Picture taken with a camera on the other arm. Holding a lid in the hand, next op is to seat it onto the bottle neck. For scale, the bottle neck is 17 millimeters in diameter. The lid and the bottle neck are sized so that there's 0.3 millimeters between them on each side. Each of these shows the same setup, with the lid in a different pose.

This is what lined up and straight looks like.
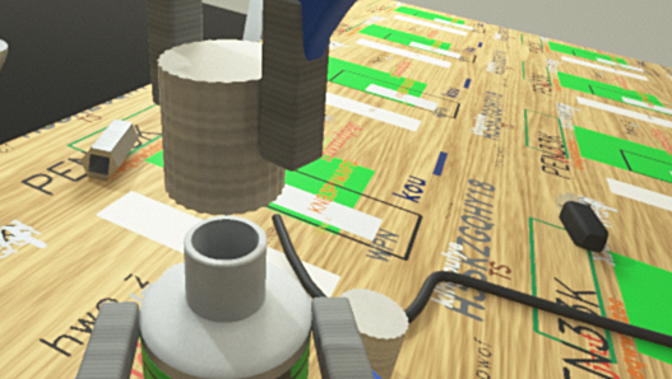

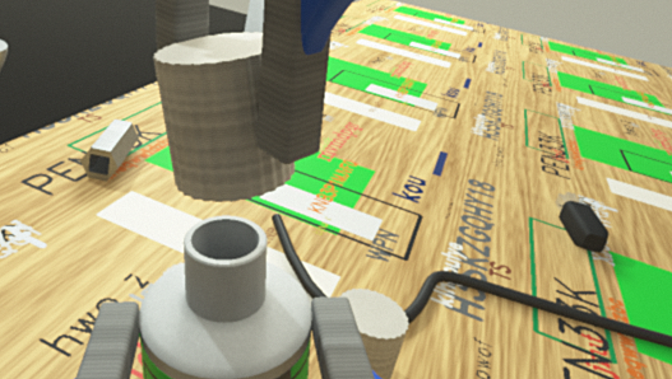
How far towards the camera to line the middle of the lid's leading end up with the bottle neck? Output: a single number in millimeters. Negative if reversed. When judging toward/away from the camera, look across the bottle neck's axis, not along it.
0.3
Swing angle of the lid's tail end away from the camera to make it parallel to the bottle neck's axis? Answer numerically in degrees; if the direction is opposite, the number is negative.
-5
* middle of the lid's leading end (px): [235, 173]
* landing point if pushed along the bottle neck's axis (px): [235, 237]
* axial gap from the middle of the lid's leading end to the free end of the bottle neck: 15.0 mm

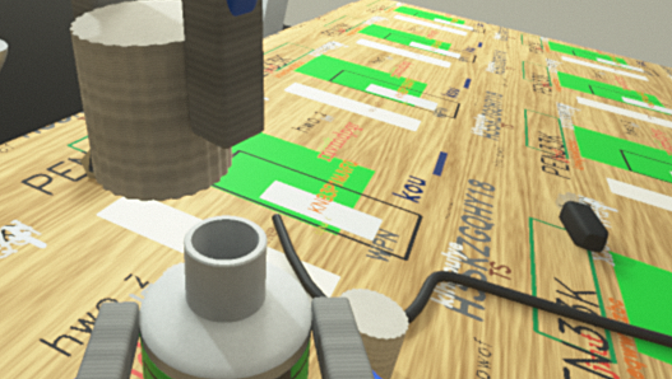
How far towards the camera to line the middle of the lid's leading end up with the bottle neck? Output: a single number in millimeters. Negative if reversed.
-9.9
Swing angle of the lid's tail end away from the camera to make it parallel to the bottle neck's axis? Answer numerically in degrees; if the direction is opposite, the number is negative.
2
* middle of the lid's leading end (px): [164, 161]
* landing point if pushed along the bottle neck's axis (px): [170, 273]
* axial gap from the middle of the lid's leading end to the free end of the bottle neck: 23.6 mm

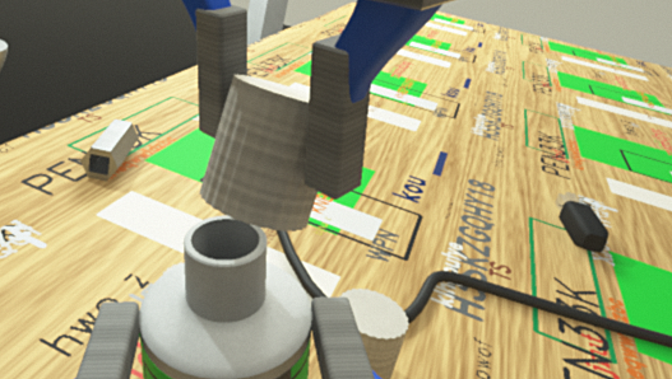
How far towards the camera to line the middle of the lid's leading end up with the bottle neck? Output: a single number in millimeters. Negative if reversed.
4.6
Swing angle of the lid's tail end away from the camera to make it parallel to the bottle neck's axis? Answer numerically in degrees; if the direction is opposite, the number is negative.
-15
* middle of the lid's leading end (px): [253, 206]
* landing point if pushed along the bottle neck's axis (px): [253, 225]
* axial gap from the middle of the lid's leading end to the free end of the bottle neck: 4.6 mm
